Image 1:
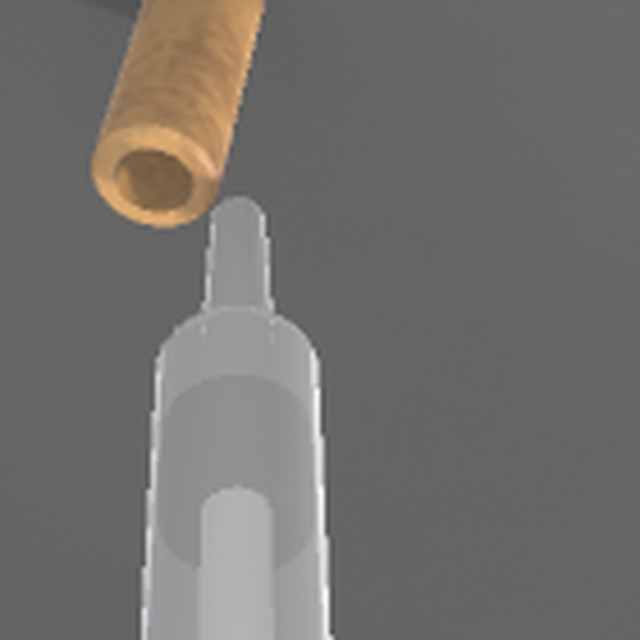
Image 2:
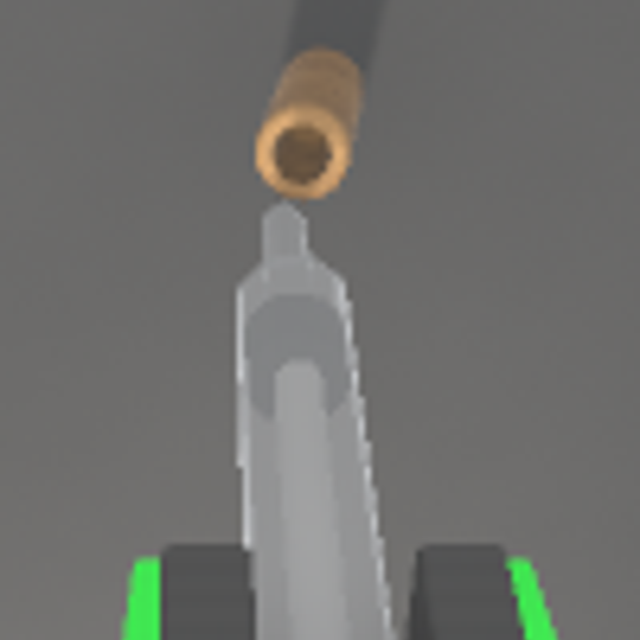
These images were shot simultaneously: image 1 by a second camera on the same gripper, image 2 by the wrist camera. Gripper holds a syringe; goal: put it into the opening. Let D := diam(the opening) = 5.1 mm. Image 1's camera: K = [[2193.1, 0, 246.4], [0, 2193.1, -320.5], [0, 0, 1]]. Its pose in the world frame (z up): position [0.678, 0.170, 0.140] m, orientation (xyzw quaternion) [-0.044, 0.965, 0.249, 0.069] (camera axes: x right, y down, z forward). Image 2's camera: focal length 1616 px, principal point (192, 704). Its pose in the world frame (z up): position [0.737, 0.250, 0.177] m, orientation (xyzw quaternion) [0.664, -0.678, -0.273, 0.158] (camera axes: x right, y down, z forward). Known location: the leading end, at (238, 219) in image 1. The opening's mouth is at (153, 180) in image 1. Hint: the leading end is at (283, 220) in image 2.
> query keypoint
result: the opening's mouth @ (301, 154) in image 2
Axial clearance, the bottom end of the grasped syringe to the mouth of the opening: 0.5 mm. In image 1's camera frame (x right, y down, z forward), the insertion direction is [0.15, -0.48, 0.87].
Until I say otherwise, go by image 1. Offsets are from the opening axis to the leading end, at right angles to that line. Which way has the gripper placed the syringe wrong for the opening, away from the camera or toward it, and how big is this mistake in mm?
Away from the camera, 1 mm.
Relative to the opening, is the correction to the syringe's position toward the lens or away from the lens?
Toward the lens
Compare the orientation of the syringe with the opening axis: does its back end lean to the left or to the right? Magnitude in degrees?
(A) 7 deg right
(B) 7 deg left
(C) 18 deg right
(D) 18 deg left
A
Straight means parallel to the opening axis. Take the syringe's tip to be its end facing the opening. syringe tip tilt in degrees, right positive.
-7
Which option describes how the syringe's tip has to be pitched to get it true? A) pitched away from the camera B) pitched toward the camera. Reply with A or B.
B
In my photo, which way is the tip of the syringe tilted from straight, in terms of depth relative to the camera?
Away from the camera
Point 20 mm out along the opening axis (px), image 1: (82, 427)
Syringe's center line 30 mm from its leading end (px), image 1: (236, 578)
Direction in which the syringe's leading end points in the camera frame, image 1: [0.00, -0.36, 0.93]
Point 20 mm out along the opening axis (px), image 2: (277, 235)
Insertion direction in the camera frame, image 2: [0.15, -0.58, 0.80]
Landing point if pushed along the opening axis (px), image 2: (284, 218)
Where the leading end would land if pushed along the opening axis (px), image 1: (239, 214)
